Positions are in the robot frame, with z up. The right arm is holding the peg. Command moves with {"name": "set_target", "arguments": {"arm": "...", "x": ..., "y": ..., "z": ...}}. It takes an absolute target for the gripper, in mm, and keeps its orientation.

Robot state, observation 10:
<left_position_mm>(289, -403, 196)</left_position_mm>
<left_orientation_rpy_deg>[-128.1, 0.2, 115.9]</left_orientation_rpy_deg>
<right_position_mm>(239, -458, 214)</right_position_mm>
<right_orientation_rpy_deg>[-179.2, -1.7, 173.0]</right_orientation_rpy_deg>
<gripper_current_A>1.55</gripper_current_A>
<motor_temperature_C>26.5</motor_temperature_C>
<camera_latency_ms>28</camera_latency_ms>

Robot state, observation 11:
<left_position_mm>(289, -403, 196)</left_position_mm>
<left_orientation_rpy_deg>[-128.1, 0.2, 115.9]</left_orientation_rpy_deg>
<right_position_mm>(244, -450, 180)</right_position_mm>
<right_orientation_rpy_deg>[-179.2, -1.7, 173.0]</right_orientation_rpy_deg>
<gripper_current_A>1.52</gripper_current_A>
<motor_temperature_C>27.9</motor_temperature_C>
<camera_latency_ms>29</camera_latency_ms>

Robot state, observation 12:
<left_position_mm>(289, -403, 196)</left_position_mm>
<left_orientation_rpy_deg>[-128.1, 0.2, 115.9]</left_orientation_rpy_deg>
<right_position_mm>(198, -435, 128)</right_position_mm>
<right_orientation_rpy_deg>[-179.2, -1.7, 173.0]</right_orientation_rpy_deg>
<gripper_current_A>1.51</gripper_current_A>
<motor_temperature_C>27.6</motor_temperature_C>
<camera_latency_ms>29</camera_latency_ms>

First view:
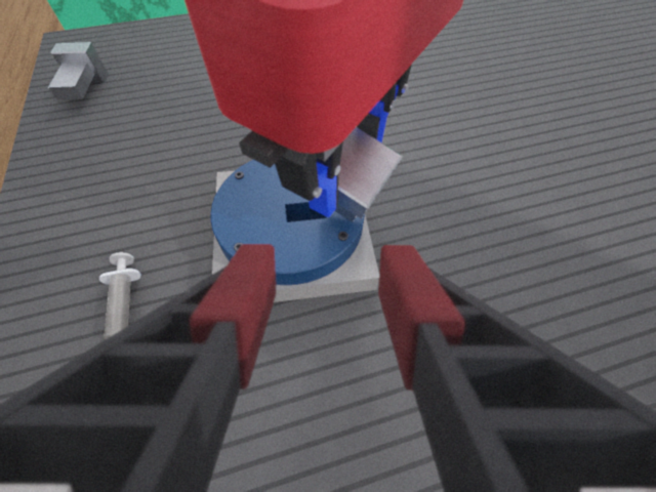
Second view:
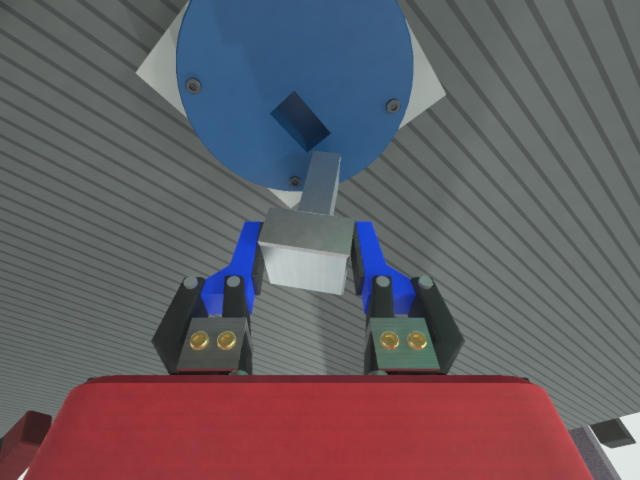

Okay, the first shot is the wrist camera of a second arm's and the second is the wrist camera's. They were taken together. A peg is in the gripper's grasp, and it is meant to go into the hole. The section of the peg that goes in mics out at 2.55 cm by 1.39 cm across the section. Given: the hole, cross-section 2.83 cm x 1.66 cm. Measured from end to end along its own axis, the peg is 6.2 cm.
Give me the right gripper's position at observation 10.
(239, -458, 214)

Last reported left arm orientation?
[-128.1, 0.2, 115.9]

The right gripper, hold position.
{"name": "set_target", "arguments": {"arm": "right", "x": 198, "y": -435, "z": 128}}
